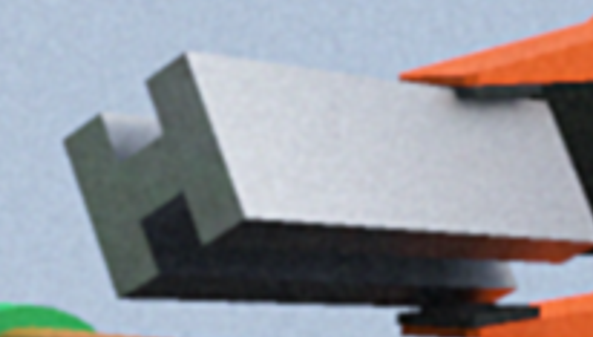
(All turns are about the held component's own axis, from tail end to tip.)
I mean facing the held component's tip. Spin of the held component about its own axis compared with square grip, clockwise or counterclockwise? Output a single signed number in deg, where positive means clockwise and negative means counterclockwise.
-28
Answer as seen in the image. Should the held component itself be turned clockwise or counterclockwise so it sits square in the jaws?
Clockwise
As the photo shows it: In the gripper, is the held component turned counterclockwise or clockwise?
Counterclockwise
